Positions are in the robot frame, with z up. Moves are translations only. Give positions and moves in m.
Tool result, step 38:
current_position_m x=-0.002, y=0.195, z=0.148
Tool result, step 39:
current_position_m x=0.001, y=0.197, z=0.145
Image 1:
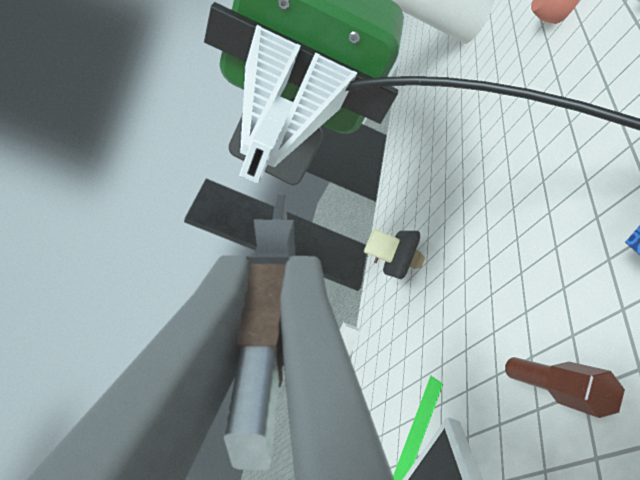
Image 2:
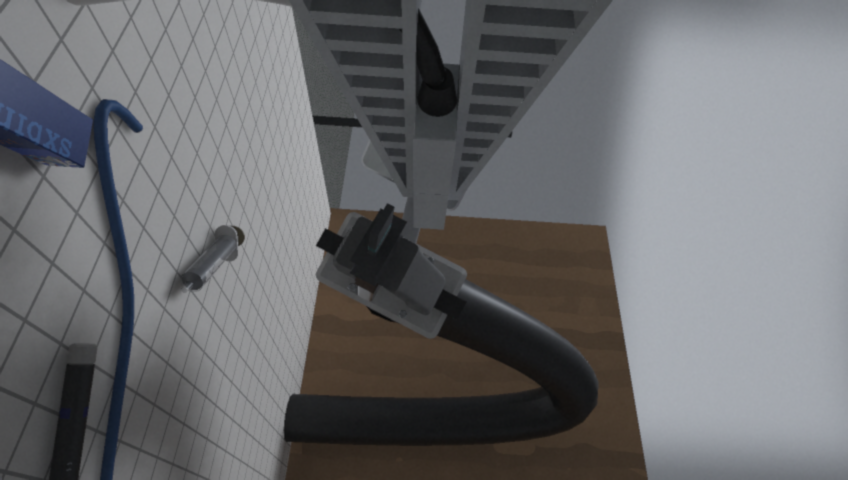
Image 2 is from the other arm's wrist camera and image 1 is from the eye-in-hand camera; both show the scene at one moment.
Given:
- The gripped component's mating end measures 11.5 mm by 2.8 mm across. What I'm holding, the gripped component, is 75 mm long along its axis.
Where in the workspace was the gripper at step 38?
x=-0.002, y=0.195, z=0.148
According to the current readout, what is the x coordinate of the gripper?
0.001 m
